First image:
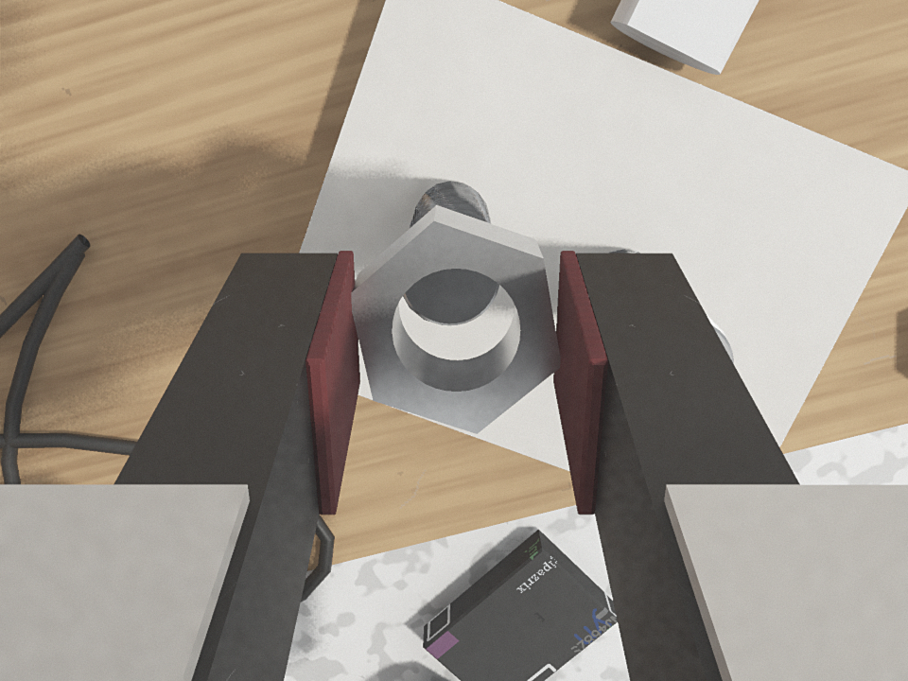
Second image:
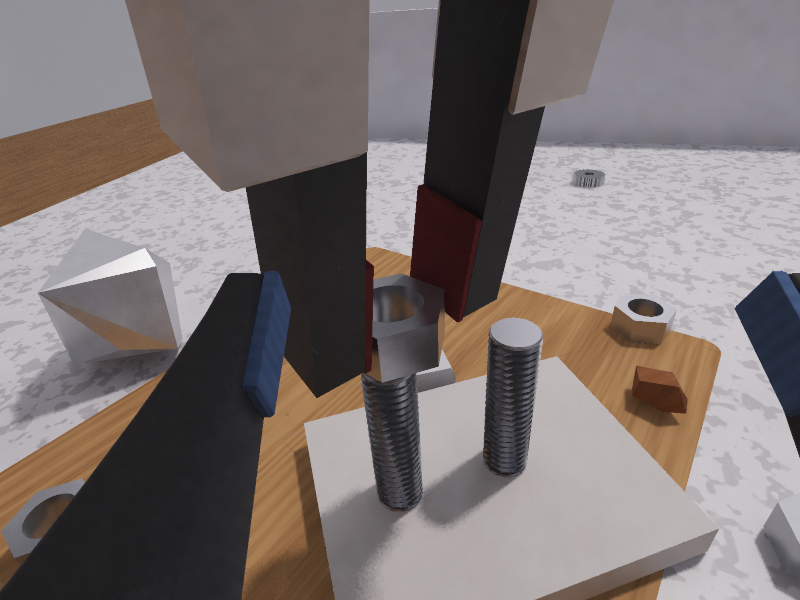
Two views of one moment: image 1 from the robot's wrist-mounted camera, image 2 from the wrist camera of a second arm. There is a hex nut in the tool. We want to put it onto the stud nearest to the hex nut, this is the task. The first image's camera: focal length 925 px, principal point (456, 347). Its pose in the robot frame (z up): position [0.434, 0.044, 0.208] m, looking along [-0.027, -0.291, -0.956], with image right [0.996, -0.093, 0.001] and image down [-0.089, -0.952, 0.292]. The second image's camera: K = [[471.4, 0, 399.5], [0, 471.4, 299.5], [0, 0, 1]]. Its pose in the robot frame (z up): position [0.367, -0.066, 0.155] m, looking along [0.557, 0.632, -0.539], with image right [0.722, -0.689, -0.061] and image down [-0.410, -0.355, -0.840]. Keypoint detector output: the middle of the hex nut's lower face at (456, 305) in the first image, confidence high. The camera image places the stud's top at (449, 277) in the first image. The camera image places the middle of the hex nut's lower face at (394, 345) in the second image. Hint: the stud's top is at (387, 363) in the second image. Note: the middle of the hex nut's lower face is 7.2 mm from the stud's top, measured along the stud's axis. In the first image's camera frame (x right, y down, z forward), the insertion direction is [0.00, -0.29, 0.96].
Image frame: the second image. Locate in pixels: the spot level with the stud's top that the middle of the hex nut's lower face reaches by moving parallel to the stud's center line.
(395, 366)

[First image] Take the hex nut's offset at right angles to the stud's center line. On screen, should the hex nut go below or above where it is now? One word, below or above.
above

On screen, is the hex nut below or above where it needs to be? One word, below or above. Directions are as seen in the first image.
below

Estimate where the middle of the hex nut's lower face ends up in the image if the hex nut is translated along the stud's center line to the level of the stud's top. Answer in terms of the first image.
(456, 293)

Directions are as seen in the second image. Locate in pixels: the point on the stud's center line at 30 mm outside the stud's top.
(378, 268)

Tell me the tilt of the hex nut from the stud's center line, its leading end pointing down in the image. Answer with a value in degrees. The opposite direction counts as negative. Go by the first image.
0

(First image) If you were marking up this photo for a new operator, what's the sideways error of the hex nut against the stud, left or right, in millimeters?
Right, 1.0 mm

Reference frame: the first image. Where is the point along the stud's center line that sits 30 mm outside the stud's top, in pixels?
(448, 332)

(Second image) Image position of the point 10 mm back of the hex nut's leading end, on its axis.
(391, 314)

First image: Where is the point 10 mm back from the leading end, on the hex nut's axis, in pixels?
(456, 323)
